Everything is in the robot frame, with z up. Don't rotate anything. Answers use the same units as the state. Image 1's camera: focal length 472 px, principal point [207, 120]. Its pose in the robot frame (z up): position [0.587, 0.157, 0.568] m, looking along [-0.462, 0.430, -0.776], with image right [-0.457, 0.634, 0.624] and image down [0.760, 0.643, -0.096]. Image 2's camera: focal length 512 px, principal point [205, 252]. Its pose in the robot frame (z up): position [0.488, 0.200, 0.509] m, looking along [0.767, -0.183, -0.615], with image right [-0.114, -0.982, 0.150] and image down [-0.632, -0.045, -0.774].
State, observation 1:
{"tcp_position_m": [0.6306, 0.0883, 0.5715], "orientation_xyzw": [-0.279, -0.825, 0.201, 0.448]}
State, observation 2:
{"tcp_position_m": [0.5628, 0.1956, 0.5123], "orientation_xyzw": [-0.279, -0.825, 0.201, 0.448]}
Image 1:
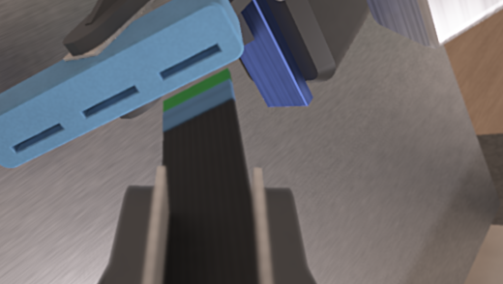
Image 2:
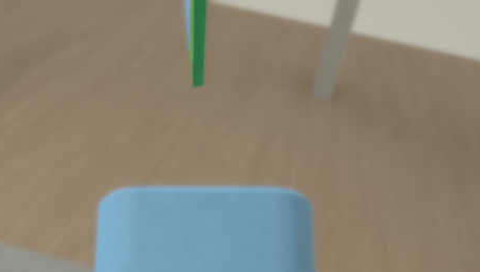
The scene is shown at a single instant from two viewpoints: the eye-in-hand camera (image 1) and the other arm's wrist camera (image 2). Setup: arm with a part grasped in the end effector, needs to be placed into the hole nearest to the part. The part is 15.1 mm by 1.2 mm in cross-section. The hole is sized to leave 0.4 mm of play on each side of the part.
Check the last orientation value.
[-0.279, -0.825, 0.201, 0.448]
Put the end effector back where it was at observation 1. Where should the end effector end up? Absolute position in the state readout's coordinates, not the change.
[0.6306, 0.0883, 0.5715]
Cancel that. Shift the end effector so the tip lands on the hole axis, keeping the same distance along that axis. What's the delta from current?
[0.0022, 0.0016, -0.0029]
